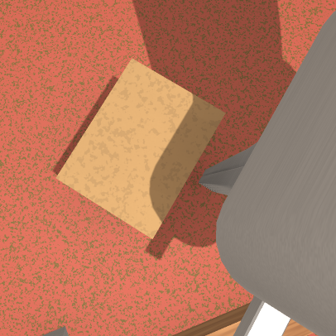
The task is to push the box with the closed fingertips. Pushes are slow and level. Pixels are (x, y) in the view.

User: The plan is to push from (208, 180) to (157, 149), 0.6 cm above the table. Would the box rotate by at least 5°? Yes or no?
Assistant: Yes
